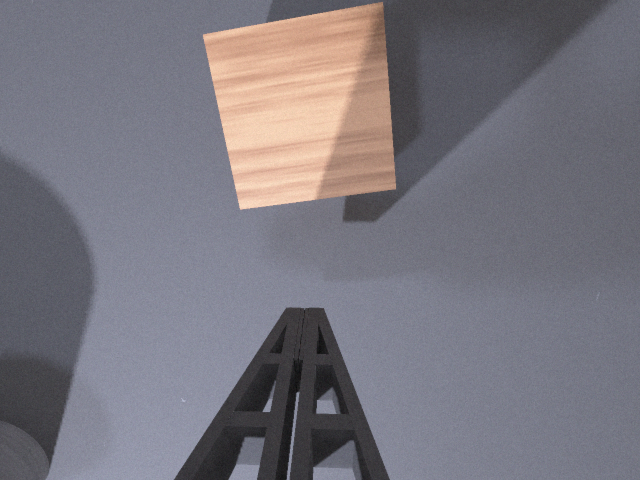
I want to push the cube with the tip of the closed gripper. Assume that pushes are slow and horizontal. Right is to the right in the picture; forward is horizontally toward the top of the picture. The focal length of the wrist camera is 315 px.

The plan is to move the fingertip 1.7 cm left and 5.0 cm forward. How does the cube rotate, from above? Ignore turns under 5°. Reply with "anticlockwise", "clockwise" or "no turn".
clockwise
